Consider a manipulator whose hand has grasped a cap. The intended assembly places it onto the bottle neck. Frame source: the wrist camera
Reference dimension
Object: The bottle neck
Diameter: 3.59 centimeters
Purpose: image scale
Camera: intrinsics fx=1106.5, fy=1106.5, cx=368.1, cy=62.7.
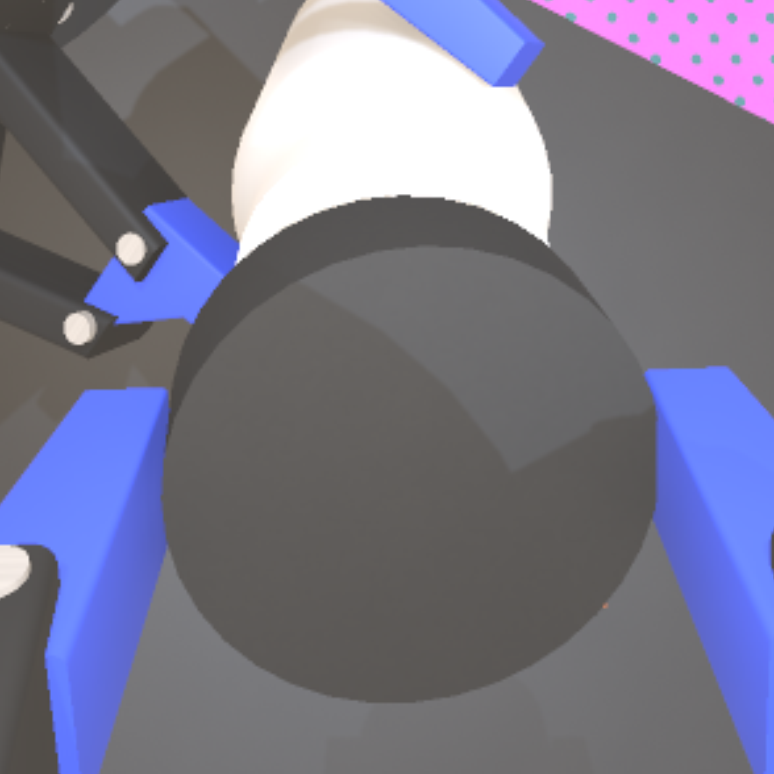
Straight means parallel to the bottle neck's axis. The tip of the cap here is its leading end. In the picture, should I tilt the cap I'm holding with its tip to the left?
No
